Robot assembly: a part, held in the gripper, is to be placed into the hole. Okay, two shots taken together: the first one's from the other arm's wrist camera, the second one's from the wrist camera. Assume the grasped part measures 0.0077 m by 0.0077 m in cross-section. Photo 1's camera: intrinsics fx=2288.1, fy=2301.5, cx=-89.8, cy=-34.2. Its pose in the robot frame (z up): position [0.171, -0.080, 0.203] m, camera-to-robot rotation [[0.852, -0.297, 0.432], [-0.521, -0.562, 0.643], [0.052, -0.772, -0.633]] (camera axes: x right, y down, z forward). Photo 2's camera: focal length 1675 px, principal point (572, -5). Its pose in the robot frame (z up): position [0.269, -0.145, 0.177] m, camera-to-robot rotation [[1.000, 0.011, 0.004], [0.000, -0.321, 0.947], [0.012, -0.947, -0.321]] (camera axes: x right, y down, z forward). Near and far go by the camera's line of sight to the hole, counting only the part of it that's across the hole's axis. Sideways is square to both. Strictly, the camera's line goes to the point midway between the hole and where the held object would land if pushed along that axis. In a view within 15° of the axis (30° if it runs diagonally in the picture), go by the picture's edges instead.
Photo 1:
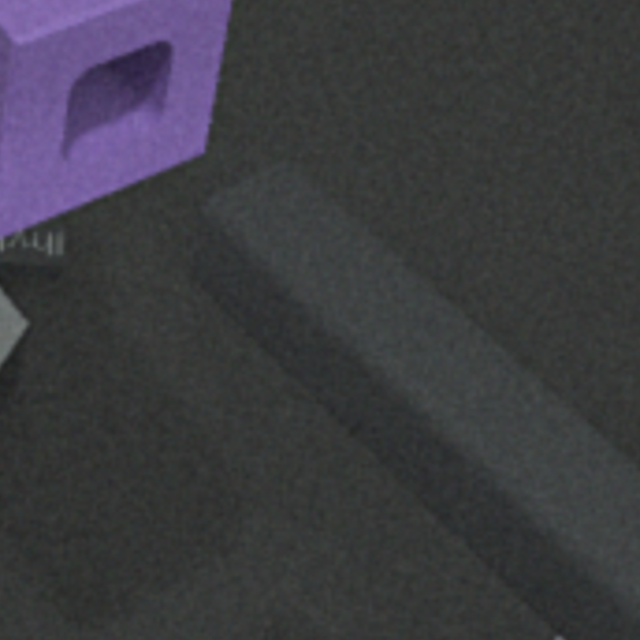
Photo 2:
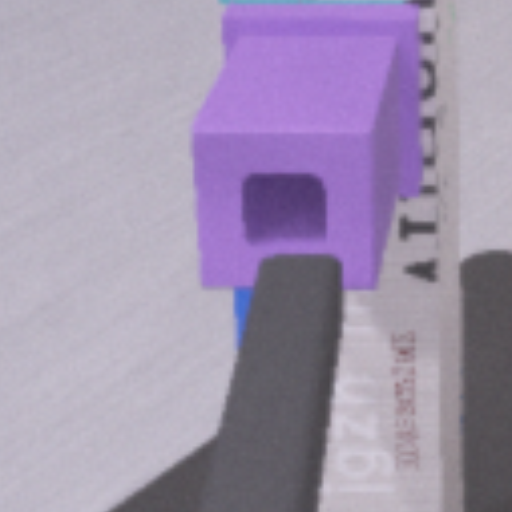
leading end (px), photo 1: (238, 217)
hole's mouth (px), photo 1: (117, 102)
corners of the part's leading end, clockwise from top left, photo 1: (199, 198), (293, 150), (275, 236), (184, 284)
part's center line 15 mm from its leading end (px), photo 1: (408, 374)
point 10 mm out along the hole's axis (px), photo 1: (212, 201)
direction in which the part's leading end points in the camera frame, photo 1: [-0.57, -0.54, 0.62]
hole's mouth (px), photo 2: (284, 211)
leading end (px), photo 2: (302, 290)
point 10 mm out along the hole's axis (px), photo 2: (266, 259)
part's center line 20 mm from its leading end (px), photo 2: (279, 410)
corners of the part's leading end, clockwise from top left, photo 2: (257, 254), (342, 251), (345, 325), (262, 328)
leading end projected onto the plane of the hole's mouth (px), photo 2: (316, 243)
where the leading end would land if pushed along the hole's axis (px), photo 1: (149, 125)

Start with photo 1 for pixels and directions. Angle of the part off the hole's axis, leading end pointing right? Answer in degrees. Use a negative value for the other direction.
-3

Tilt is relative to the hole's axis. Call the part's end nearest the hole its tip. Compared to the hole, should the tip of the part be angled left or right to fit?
Right.

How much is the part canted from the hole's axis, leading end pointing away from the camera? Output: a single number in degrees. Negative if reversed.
-2

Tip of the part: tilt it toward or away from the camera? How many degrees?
Away, 2°

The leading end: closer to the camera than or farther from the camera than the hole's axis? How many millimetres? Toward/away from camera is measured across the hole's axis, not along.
4.5 mm farther

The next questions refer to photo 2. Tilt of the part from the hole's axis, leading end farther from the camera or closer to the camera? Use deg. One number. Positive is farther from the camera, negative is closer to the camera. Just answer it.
1
